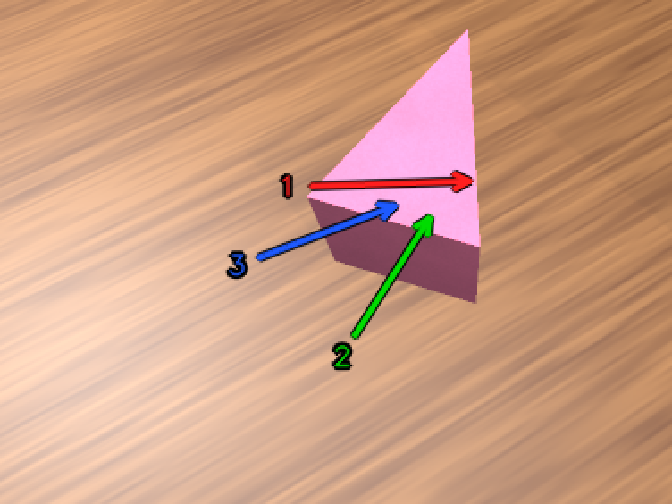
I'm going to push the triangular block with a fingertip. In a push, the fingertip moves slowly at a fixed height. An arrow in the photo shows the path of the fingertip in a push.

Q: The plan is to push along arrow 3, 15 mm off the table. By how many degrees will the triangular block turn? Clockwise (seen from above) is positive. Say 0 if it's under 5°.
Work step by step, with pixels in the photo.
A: The push goes from (259, 257) to (394, 206).
In the photo, it goes mostly right.
The center of mass is at (423, 188). Projected to the push's height, it's at (424, 196).
The push's line passes through the center of mass.
Pushing right, through the center of mass, slides it with almost no turn.
Answer: 0
